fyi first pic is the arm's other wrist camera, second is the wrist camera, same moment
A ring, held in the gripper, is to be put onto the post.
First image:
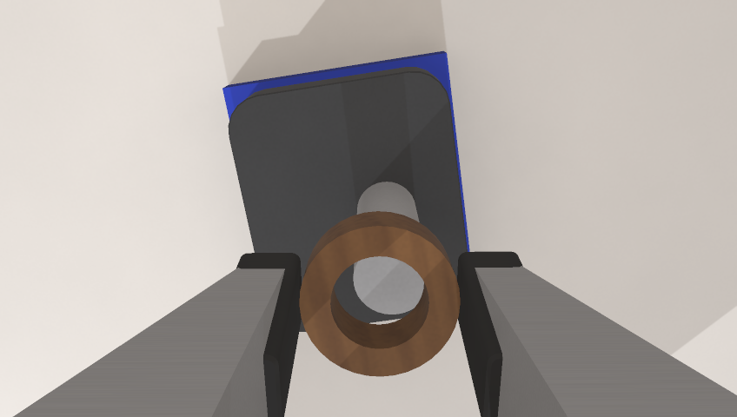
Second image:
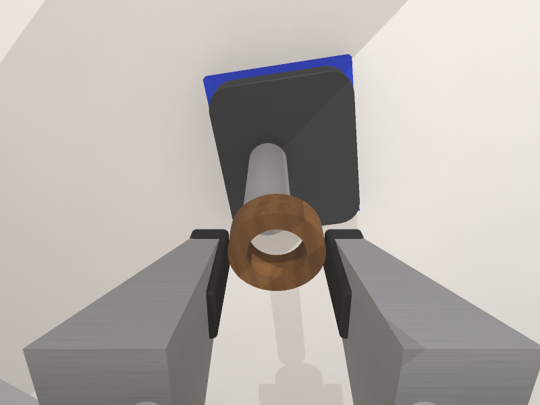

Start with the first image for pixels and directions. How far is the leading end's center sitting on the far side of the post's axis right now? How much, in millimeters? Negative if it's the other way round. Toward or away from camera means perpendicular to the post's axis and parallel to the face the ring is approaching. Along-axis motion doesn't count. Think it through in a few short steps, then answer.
The first image: leading end at (378, 282), post at (392, 279)
The second image: leading end at (276, 232), post at (267, 214)
Let g be the gap along the axis, d the offset away from the first image's camera, and s the offset to the right in the first image
s ≈ -2.6 mm
In the first image it looks 0.4 mm out along the axis: 0.4 g + 0.92 d + 0.02 s = 0.4
In the second image it looks 5.4 mm out along the axis: 0.49 g - 0.87 d + 0.06 s = 5.4
Solving: g = 6.9 mm, d = -2.5 mm
Answer: -2.5
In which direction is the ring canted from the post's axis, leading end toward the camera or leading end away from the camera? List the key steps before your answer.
If it were straight, the ring would be seen about 24° from end-on
It's seen about 20° from end-on
Its rear end leans 24 - 20 = 4° toward the camera, so its leading end points away from the camera
Answer: away
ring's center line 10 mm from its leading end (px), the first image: (379, 302)
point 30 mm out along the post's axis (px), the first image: (399, 358)
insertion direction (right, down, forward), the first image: [0.00, -0.30, 0.95]
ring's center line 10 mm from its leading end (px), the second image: (276, 253)
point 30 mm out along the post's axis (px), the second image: (266, 274)
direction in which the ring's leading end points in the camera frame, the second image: [0.00, -0.51, 0.86]
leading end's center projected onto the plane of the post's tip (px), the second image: (276, 221)
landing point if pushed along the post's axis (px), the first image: (378, 267)
